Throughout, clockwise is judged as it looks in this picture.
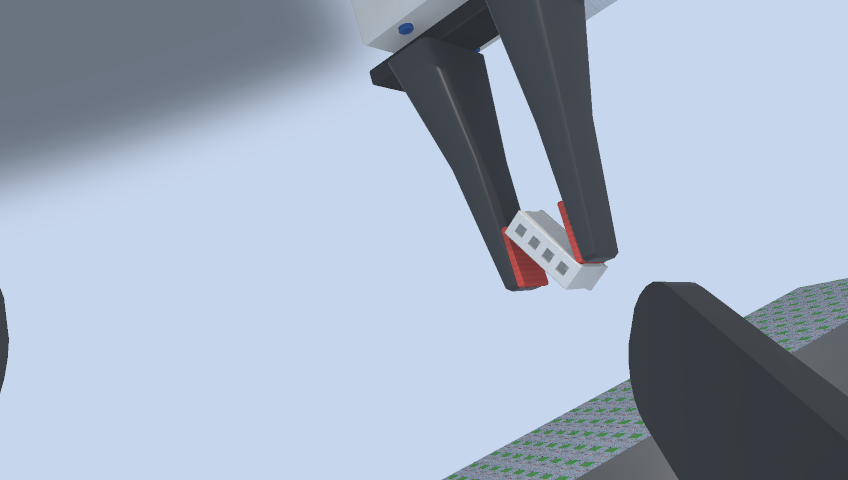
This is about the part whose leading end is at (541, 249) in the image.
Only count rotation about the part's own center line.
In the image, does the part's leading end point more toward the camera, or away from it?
toward
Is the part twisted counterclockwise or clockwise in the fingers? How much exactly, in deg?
31.9 degrees counterclockwise
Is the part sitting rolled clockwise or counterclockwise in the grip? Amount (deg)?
31.9 degrees counterclockwise
